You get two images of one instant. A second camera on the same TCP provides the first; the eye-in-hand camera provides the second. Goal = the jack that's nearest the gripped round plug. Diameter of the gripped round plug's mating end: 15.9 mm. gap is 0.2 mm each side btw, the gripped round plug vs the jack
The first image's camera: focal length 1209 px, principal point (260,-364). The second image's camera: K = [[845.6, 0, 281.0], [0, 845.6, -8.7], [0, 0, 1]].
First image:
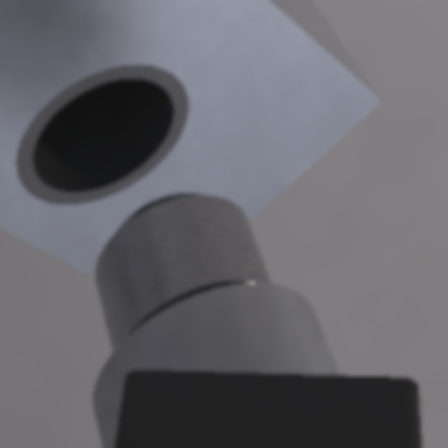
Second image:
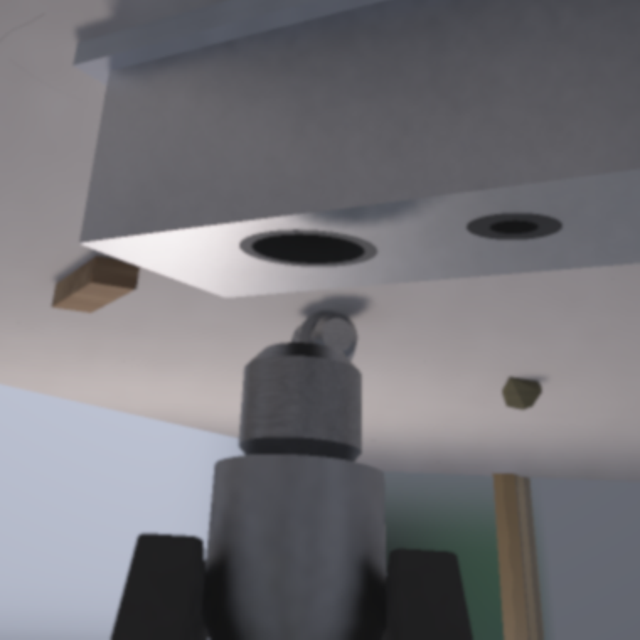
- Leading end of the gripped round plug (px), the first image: (167,231)
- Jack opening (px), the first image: (105,135)
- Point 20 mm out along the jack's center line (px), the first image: (173,293)
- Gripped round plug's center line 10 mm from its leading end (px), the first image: (195,323)
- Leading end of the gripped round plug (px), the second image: (303,354)
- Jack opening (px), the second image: (308,249)
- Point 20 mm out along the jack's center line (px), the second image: (302,404)
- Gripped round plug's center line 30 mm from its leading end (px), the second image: (293,629)
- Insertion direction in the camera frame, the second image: [0.05, -0.85, 0.52]
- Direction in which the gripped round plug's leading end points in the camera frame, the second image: [0.05, -0.79, 0.61]
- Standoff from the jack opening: 13.6 mm
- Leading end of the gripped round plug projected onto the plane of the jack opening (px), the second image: (306,252)
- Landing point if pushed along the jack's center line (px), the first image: (121,130)
